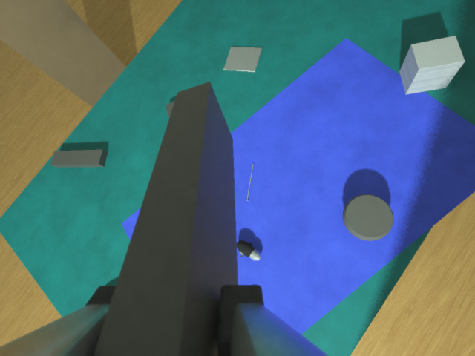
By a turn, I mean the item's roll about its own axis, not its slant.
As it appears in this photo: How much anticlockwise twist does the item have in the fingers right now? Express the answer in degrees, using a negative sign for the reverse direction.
19

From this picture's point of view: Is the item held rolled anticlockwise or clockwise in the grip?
Anticlockwise

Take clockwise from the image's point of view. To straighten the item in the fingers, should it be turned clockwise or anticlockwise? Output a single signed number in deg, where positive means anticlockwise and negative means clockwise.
-19
